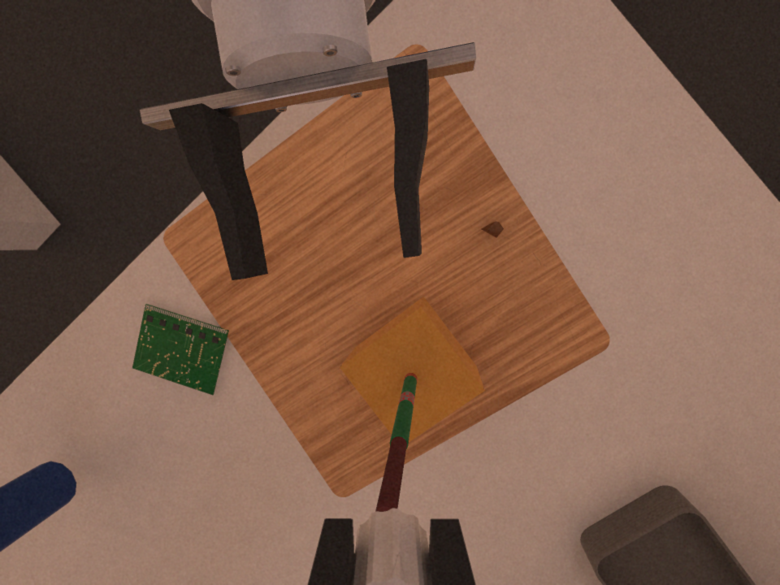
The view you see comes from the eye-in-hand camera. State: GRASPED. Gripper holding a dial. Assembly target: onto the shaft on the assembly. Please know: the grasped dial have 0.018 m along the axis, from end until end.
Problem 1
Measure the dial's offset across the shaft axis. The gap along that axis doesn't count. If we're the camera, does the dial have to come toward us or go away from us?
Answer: away from us
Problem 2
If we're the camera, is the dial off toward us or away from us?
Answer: toward us
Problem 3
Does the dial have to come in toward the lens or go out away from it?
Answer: out
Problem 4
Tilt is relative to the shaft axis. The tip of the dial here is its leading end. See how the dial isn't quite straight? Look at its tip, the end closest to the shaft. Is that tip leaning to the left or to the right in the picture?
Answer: Left
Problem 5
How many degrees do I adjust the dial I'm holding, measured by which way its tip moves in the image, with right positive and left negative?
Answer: 7°
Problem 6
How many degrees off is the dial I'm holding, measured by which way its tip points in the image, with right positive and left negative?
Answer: -7°
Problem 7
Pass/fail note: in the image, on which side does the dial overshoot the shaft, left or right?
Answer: Right
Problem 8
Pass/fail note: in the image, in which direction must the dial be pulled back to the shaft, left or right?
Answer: Left
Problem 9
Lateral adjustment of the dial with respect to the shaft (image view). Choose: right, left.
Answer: Left
